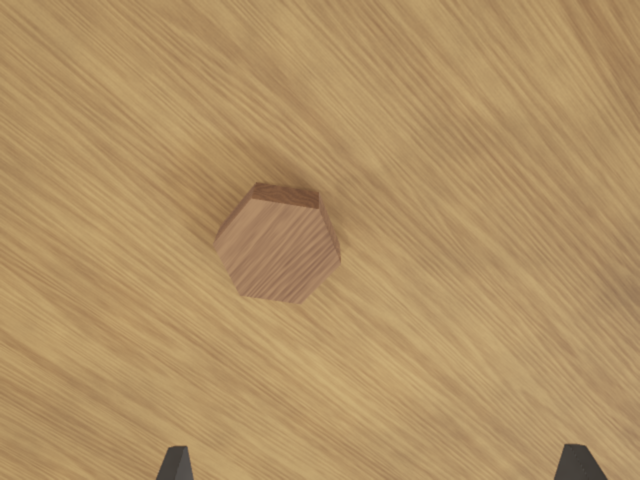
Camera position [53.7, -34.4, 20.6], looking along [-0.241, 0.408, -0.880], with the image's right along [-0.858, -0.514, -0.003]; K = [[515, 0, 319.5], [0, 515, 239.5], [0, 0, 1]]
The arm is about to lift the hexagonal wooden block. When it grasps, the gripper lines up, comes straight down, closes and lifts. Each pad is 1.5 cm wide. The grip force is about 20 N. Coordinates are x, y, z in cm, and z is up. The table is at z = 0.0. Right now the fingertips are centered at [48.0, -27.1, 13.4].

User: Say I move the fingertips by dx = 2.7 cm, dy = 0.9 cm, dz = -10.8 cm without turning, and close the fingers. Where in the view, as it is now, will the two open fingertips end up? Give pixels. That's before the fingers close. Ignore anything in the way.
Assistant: [179, 213] and [376, 211]

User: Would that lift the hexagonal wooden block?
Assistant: No.
